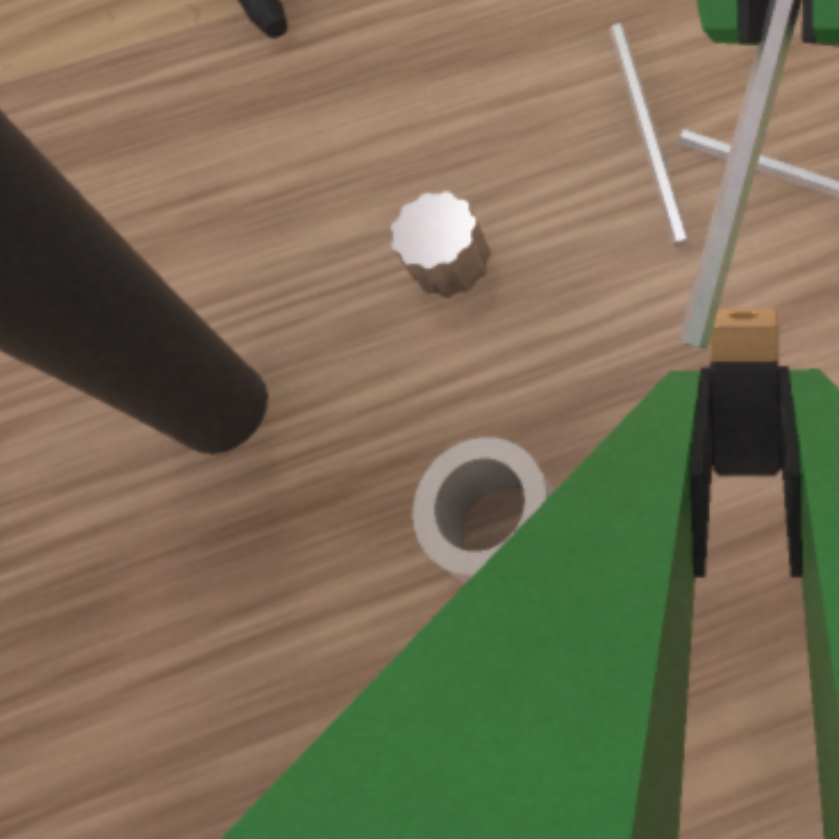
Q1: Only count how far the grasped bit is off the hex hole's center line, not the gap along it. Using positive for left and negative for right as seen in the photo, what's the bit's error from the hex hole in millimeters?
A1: +7 mm
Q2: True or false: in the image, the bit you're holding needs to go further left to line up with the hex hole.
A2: False
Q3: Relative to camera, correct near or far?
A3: Far
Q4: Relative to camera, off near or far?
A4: Near
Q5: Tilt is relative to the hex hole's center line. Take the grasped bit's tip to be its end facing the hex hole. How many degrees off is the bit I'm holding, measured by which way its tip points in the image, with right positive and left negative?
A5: -17°
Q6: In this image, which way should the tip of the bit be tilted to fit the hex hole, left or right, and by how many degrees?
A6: Right, 17 degrees
